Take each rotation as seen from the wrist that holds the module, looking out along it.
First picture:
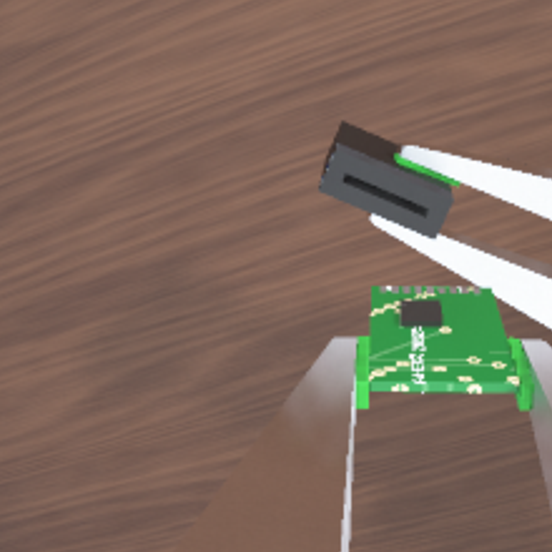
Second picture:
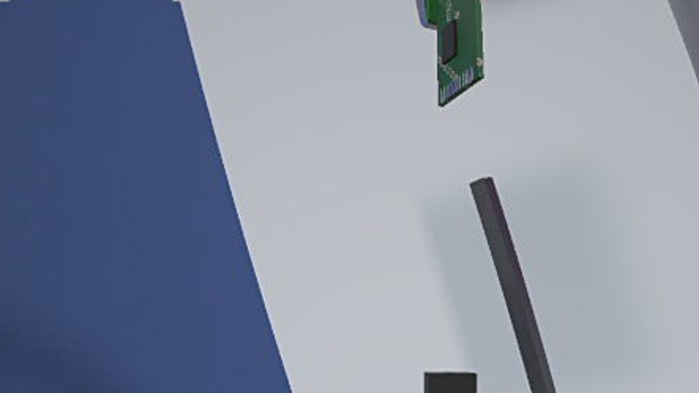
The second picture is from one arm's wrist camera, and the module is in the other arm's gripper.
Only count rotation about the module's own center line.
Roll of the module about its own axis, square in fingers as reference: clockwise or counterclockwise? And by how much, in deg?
0.0 degrees

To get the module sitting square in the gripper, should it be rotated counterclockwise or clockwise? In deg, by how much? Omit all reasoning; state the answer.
0.0 degrees

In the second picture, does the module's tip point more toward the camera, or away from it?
Toward
